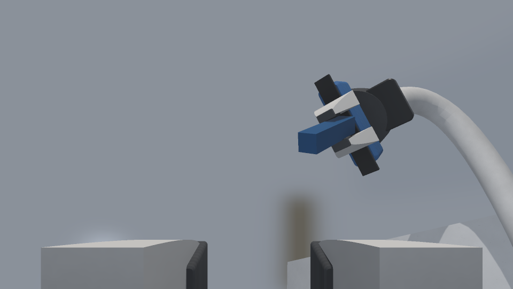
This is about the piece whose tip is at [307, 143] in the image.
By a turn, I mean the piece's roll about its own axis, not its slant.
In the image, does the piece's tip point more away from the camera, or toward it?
Toward
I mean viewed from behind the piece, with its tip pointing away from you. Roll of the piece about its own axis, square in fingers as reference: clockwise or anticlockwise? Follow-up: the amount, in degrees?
Anticlockwise, 29°
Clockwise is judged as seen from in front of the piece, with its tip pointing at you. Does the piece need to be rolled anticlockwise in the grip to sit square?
Yes
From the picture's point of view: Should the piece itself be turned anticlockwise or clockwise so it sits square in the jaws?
Anticlockwise
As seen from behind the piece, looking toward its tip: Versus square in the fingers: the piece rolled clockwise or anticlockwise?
Anticlockwise
